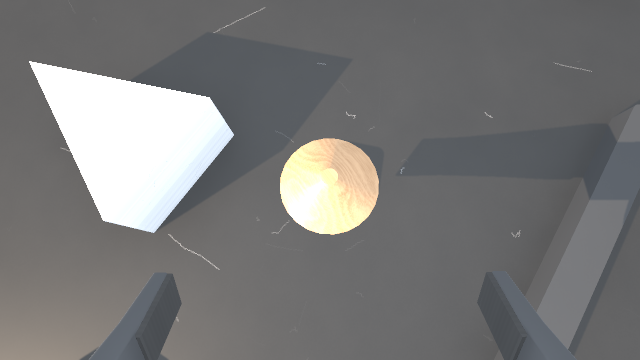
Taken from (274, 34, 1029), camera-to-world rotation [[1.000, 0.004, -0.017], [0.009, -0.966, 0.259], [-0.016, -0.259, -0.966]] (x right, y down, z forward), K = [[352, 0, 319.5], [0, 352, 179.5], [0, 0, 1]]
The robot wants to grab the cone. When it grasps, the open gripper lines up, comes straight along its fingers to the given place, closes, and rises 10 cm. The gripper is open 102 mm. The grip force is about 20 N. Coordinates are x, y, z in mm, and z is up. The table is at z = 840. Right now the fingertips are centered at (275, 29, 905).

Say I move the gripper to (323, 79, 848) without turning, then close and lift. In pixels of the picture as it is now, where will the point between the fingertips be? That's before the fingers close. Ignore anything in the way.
(419, 185)

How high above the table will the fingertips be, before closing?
8 mm

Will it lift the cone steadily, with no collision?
No.

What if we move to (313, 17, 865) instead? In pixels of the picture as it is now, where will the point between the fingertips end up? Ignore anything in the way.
(415, 313)

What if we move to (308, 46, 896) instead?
(416, 239)
